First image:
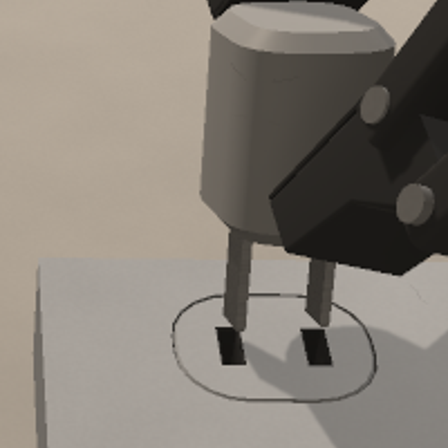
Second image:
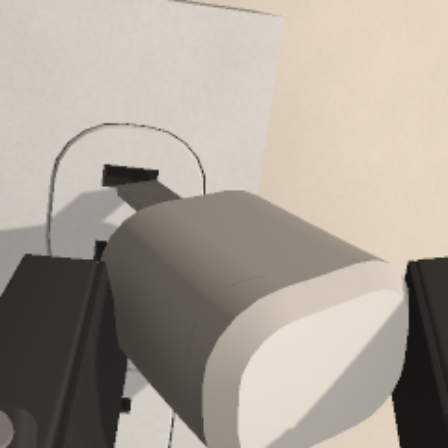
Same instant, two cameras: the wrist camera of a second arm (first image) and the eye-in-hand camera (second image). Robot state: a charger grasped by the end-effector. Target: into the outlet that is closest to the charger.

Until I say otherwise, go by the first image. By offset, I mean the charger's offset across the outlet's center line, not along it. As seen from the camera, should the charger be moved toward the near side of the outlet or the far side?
near
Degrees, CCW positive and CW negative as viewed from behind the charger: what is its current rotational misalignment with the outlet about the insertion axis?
8°
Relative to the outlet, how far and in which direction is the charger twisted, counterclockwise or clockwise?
It's twisted 8° counterclockwise.
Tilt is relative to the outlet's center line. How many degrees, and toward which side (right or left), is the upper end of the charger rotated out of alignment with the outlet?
5° to the left
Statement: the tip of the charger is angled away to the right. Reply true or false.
true
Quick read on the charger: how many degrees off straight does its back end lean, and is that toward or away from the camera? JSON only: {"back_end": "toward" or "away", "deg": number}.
{"back_end": "away", "deg": 19}
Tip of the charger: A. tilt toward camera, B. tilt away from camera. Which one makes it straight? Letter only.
B
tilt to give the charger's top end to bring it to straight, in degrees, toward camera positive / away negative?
+19°
